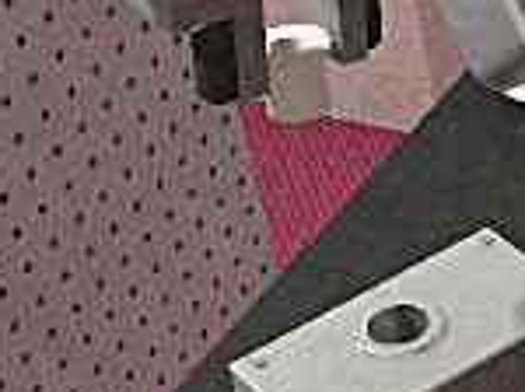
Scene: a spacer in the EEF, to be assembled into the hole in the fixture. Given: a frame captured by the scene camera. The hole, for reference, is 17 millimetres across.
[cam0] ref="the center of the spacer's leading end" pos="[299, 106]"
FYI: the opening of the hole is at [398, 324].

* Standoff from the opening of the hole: 67.0 mm
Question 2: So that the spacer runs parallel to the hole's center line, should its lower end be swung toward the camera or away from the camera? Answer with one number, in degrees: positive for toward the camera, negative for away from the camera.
-3
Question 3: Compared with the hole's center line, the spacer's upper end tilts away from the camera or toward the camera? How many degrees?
3° away
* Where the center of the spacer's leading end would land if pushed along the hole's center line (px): [347, 315]
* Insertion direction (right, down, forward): [0.08, 0.73, 0.68]
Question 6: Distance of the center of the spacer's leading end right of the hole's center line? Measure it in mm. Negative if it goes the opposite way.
-12.7
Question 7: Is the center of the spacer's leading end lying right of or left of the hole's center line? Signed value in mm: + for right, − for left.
-12.7
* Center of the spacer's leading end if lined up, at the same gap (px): [354, 114]
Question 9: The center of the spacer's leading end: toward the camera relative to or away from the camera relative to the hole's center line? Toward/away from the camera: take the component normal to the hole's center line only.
Away
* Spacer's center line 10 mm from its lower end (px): [292, 70]
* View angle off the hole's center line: 52°
